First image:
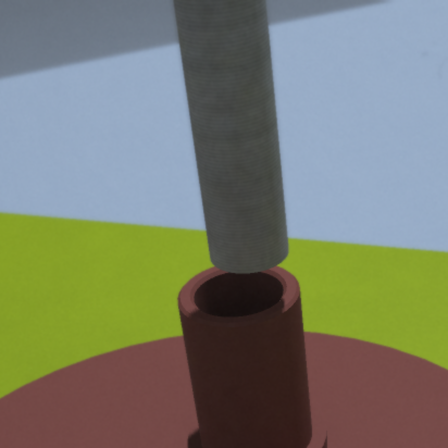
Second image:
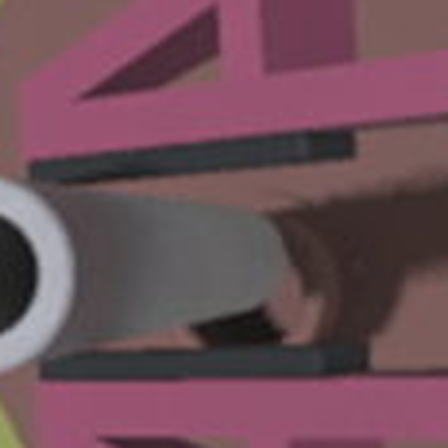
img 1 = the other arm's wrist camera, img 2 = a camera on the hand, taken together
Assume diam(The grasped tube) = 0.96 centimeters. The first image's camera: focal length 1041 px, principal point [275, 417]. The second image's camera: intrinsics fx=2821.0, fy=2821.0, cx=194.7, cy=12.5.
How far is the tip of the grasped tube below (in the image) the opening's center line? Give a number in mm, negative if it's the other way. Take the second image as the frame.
-3

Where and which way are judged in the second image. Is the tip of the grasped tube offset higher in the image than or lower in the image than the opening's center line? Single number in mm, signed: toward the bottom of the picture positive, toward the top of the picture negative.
-3

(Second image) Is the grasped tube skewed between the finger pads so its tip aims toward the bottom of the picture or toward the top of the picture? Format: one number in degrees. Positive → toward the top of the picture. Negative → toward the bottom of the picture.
0

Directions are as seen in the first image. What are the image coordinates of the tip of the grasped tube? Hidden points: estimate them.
[249, 253]

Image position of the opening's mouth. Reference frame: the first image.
[238, 290]

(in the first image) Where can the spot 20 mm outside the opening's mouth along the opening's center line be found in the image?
[219, 141]

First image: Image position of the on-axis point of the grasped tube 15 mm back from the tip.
[235, 135]

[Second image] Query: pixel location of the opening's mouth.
[240, 295]

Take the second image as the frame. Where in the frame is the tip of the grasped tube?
[233, 258]

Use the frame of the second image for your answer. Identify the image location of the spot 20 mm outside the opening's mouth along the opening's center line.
[218, 299]

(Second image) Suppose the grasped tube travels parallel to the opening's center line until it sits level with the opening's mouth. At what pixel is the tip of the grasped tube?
[240, 258]

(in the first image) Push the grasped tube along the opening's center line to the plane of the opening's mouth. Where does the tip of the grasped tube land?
[255, 300]

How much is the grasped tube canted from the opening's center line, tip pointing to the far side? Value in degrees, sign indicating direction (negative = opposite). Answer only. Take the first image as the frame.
0

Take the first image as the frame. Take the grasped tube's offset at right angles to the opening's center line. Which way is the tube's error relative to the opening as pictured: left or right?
Right

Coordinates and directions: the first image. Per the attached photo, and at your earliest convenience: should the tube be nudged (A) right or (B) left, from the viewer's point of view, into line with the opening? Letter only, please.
B
